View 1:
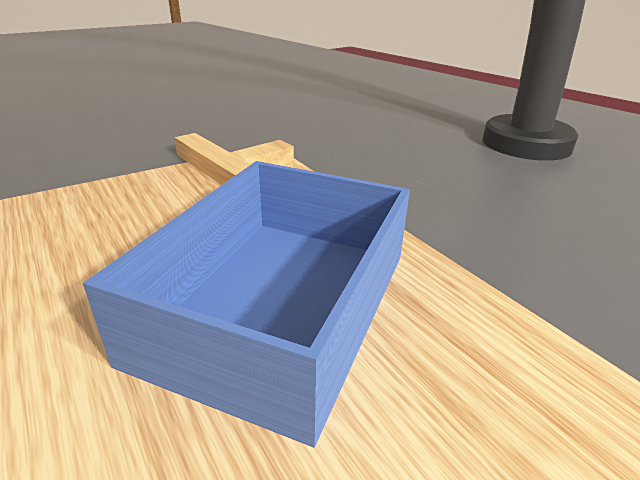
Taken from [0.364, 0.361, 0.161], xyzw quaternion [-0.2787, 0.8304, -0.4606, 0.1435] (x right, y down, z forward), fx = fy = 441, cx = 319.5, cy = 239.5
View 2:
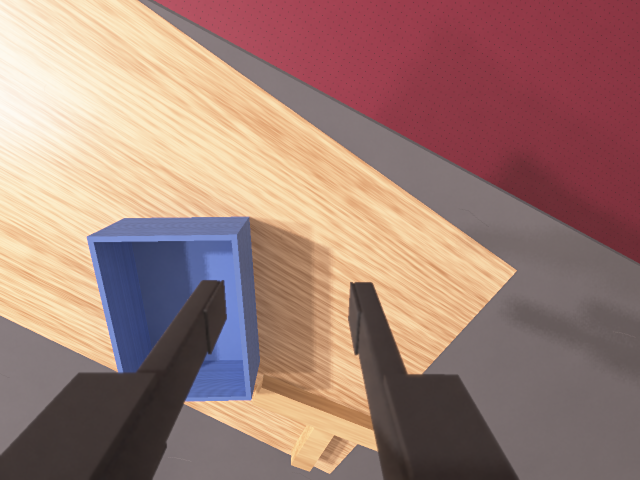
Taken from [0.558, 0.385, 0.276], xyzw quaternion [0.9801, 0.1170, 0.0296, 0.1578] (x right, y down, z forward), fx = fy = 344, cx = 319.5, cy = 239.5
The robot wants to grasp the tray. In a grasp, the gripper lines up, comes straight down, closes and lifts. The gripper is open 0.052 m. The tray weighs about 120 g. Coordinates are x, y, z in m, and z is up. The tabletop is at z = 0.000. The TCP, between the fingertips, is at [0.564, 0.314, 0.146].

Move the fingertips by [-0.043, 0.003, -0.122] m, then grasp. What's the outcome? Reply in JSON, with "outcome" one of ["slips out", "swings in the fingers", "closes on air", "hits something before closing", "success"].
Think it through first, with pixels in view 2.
Open fingertips: [208, 205] and [278, 206]
Their height above the table: 0.023 m
Way in: clear.
Between the pads: nothing. They close 0.005 m to the side of it.
Answer: {"outcome": "closes on air"}
